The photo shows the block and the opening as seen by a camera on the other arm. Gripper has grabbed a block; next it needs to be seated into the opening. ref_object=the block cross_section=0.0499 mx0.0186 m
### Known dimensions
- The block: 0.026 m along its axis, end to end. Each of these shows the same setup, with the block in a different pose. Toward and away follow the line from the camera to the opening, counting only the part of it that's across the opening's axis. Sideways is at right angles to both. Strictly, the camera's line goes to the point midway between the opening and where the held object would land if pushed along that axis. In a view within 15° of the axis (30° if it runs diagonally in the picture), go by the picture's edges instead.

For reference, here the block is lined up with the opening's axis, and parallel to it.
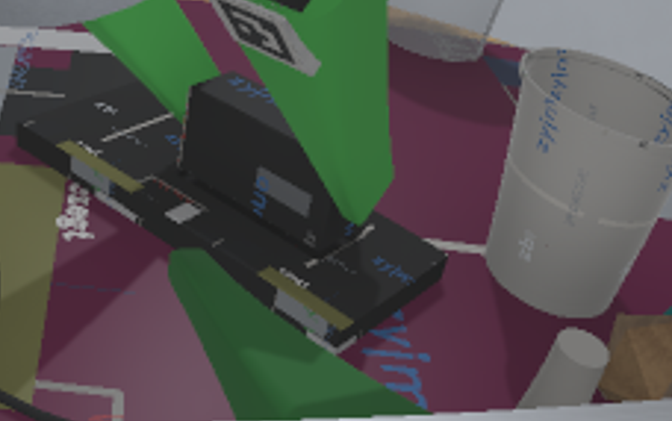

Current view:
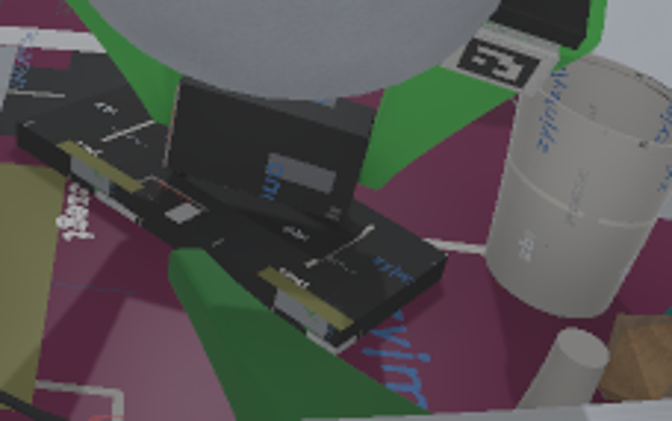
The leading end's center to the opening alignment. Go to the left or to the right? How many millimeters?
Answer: Right, 3 mm
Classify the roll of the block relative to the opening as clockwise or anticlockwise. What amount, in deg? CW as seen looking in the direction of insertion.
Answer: Anticlockwise, 28°
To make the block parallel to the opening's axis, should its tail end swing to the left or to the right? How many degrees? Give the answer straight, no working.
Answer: Left, 2°
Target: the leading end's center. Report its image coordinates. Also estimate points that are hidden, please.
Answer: (259, 178)
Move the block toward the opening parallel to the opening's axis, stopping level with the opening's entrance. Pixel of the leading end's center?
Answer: (256, 197)

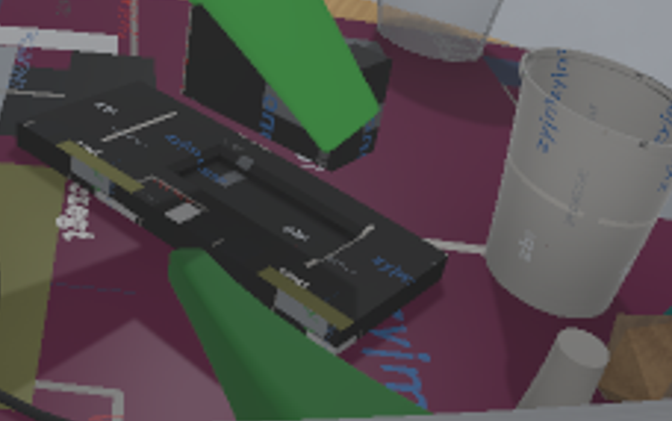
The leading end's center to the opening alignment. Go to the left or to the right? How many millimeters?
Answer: Right, 2 mm
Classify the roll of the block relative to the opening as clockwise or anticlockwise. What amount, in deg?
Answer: Clockwise, 1°
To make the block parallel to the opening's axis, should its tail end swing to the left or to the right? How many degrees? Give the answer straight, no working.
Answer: Right, 1°
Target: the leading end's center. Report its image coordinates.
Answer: (275, 122)
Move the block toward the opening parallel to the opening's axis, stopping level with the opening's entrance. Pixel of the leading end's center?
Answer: (259, 201)

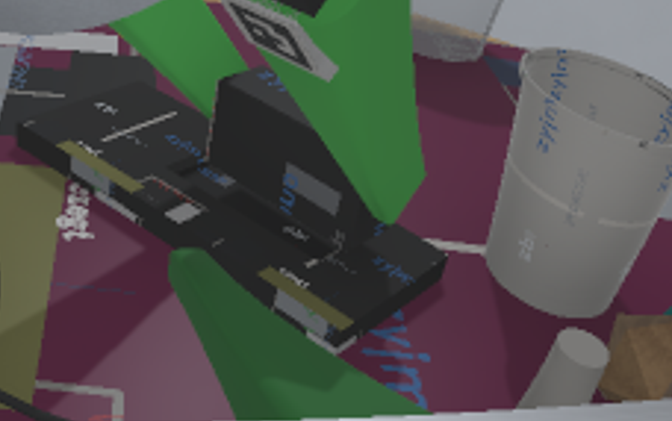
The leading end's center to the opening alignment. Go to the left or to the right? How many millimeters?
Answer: Left, 7 mm
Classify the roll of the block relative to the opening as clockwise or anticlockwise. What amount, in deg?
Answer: Clockwise, 2°
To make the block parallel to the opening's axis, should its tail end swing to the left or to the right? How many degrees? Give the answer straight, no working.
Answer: 0°
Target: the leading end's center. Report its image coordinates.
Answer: (294, 195)
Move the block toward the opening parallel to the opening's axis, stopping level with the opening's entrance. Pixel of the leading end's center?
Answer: (291, 211)

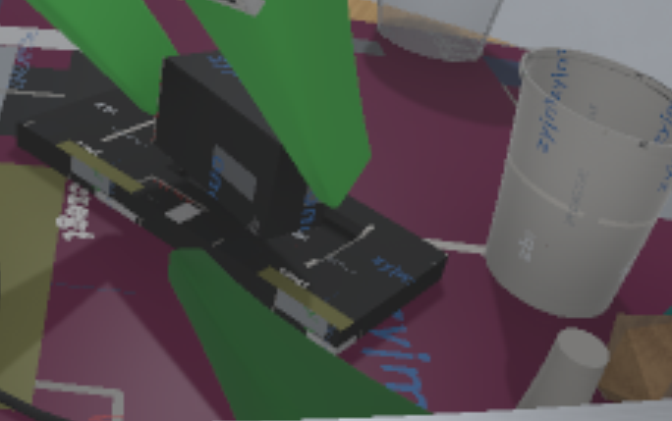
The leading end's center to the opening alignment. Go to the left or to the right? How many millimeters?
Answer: Right, 9 mm
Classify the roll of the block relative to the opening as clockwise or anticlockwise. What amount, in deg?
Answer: Clockwise, 14°
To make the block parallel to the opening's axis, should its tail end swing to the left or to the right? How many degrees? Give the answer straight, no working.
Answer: 0°
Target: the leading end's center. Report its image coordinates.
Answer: (232, 183)
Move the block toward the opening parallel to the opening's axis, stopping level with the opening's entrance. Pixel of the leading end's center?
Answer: (226, 215)

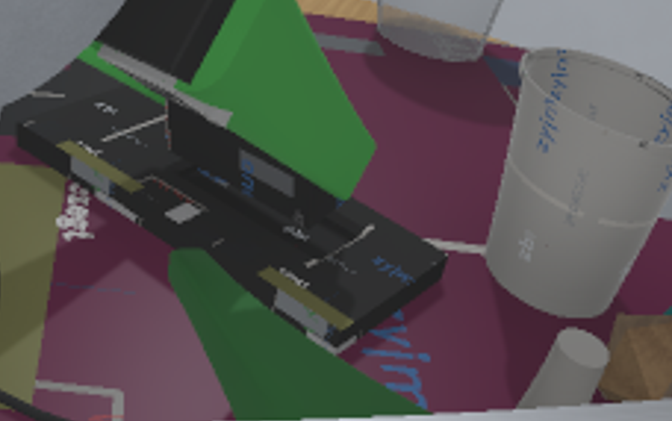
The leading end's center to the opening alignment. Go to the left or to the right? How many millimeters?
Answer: Right, 4 mm
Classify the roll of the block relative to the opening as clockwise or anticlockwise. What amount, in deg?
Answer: 0°
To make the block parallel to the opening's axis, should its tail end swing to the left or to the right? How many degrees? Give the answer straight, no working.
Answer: Right, 8°
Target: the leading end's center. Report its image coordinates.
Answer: (257, 173)
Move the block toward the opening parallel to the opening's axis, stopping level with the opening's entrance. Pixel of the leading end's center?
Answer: (254, 192)

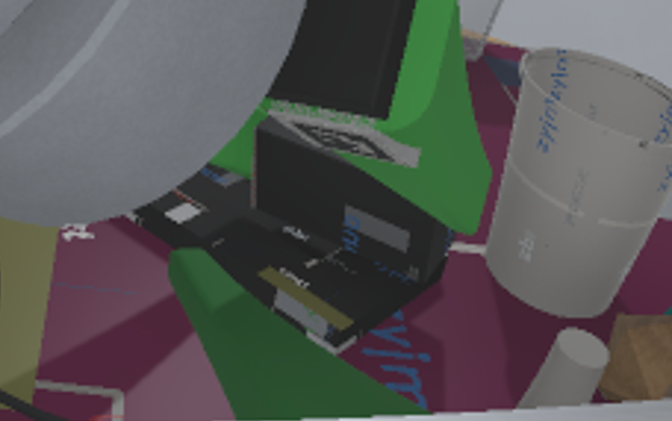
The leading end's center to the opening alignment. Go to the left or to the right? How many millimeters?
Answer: Left, 24 mm
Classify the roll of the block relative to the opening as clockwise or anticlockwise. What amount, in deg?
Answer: Anticlockwise, 8°
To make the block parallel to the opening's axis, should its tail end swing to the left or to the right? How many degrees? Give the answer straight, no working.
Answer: Right, 7°
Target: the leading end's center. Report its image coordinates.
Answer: (352, 225)
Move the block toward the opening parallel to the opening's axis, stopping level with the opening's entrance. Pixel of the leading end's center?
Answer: (346, 246)

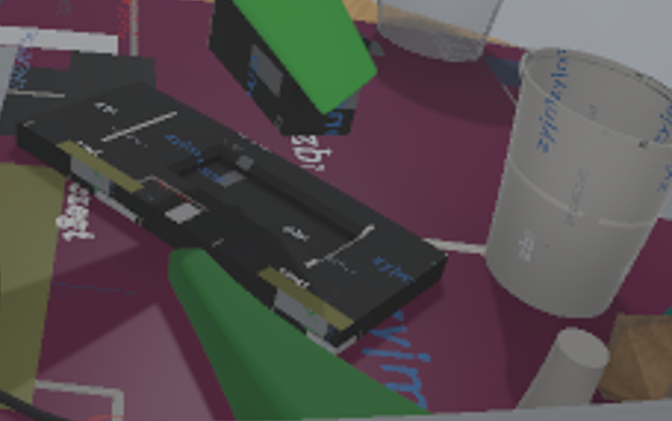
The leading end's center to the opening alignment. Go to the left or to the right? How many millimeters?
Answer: Right, 3 mm
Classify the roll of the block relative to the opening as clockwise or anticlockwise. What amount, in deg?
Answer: Clockwise, 27°
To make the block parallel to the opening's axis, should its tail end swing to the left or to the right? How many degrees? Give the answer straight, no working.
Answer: Left, 1°
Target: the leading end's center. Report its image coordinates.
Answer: (274, 89)
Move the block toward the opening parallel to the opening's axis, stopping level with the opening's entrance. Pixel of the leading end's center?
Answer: (255, 188)
